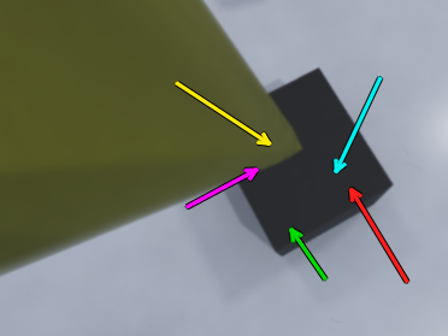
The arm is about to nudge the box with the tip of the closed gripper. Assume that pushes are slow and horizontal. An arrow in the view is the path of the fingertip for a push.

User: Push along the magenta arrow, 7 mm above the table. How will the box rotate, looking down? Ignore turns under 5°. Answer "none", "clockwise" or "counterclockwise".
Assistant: clockwise
